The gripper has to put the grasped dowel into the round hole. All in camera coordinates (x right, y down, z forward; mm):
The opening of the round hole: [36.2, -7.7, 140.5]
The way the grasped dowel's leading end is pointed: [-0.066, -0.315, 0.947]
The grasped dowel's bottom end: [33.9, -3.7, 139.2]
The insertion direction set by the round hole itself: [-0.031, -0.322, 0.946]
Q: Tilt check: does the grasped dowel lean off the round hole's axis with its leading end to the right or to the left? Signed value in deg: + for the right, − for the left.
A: -2.0
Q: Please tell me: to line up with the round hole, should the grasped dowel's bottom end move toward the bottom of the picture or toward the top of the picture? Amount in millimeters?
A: Up, 3.4 mm
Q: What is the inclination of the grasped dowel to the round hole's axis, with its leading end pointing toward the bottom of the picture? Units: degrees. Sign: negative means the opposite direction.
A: 0.4
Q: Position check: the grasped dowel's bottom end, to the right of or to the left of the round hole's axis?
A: Left
